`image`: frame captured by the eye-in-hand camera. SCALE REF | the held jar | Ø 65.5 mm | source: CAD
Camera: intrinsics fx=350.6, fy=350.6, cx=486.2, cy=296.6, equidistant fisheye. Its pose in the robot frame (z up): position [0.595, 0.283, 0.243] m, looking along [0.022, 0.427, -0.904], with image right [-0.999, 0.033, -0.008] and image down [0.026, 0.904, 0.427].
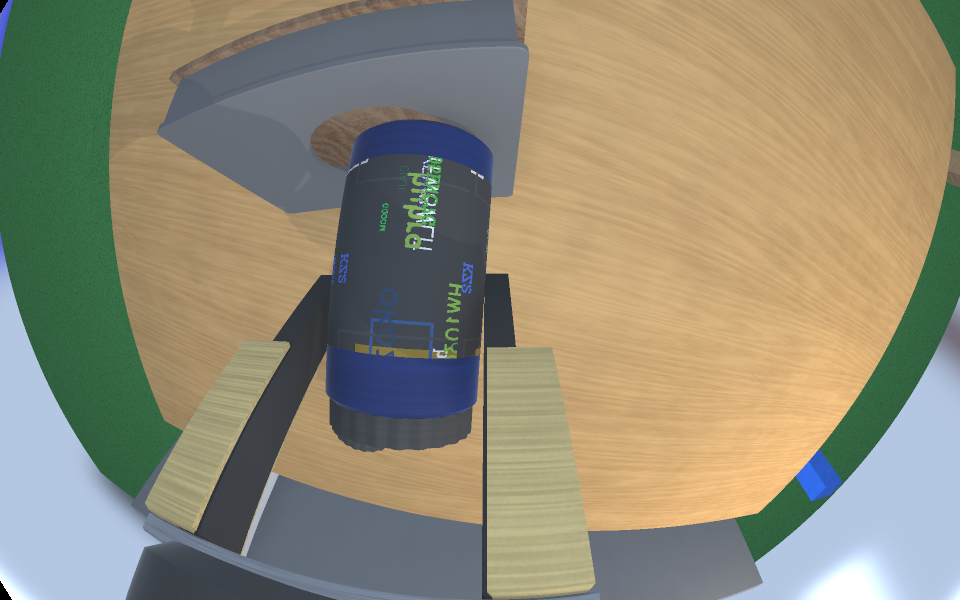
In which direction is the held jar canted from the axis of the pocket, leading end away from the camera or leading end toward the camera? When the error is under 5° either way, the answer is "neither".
neither
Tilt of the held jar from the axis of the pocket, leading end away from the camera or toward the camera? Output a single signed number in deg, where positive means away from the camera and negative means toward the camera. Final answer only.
-3.1
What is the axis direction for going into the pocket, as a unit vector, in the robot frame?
[0.00, -0.86, -0.51]
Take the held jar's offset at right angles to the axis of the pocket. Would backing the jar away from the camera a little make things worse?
No
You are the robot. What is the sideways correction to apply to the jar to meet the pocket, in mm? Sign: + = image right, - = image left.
-17.7 mm
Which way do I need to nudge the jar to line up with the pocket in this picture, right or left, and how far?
Left, 17.7 mm
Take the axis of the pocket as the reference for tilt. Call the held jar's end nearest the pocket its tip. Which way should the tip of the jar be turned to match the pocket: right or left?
Left
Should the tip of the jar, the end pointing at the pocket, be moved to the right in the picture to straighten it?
No
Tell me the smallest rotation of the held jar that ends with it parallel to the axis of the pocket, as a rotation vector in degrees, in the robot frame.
[2, -3, 5]
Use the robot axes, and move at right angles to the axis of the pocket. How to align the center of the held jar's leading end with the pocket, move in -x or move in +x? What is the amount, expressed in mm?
+x, 18.6 mm
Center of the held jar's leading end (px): (423, 153)
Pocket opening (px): (386, 151)
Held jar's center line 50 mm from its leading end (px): (410, 258)
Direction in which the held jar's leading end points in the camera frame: [0.07, -1.00, 0.06]
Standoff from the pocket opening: 3.7 mm
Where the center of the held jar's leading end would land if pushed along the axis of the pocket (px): (423, 147)
